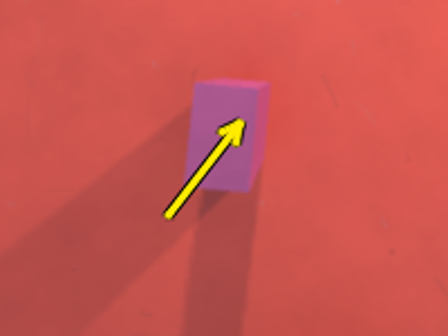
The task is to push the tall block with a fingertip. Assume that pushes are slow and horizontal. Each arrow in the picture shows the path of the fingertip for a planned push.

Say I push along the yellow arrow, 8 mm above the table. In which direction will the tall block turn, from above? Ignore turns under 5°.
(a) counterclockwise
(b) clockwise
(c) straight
c
